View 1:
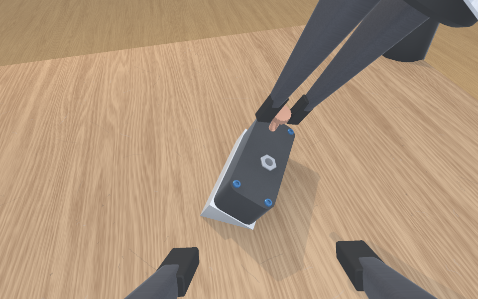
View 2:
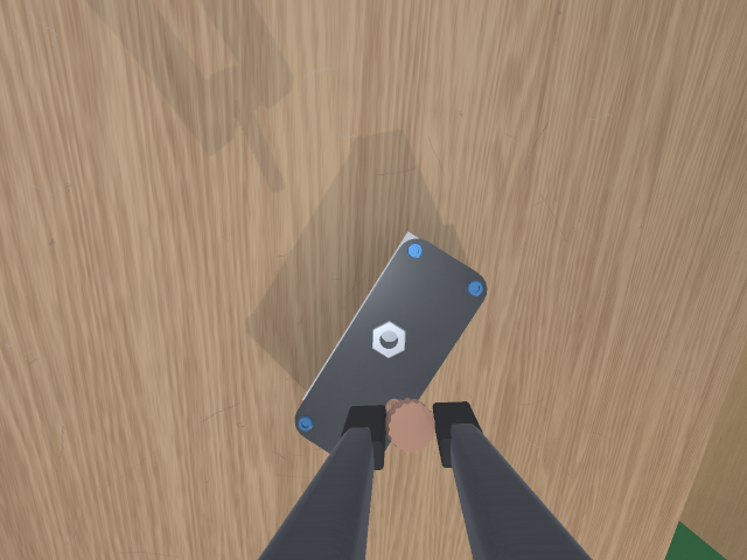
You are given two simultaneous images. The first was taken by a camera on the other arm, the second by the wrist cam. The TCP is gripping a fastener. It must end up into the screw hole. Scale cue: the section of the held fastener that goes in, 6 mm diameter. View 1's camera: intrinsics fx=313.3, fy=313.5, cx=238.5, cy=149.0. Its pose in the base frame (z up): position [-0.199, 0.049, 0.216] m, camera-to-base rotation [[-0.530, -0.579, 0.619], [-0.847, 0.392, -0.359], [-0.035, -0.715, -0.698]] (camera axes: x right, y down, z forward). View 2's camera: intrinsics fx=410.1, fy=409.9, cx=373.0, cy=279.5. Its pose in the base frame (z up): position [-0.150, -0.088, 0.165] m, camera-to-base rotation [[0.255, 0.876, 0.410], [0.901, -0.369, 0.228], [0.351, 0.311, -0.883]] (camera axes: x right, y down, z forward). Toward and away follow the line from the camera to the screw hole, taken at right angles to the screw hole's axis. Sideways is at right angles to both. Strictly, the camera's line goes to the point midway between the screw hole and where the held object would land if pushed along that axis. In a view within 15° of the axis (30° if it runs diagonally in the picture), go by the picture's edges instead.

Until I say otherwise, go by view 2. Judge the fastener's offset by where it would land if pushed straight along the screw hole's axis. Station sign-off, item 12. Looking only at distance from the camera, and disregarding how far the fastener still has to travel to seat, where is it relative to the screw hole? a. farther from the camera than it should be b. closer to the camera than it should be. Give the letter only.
a
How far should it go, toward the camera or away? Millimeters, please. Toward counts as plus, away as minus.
+19.1 mm
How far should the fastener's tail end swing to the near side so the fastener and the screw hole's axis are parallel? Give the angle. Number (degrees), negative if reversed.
-7
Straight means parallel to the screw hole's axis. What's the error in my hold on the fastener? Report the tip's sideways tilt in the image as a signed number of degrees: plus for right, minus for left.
-14°
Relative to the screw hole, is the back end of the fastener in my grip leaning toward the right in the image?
Yes
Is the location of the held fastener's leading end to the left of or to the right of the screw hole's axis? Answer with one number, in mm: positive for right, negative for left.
3.5
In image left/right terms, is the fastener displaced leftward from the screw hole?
No
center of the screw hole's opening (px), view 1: [269, 162]
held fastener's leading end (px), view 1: [272, 128]
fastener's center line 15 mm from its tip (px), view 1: [278, 118]
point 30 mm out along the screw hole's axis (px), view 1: [289, 140]
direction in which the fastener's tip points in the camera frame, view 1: [-0.21, 0.44, 0.87]
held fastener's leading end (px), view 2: [393, 407]
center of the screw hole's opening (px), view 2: [388, 339]
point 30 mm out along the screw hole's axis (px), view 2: [386, 360]
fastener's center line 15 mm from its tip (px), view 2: [405, 419]
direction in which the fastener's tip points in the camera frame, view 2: [-0.19, 0.05, 0.98]
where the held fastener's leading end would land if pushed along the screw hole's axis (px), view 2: [394, 389]
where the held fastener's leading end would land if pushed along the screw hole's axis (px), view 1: [261, 141]
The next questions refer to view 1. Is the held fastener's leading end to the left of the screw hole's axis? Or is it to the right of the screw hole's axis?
left
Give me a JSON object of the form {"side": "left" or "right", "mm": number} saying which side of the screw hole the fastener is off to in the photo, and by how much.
{"side": "left", "mm": 15.8}
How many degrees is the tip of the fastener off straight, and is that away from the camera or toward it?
15°, away from the camera
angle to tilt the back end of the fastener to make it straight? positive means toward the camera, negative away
-15°
